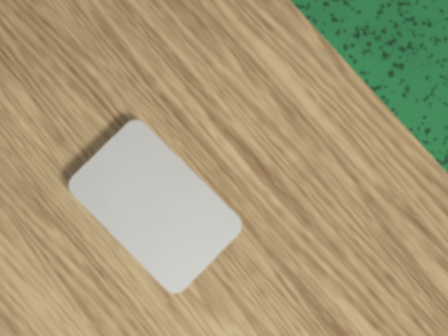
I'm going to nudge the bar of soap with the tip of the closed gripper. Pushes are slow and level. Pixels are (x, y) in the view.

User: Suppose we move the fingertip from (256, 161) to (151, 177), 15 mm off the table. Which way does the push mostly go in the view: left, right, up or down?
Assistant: left

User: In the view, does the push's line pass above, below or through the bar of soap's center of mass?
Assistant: Above it

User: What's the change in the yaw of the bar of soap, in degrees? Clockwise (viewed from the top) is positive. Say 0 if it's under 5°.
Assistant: -22
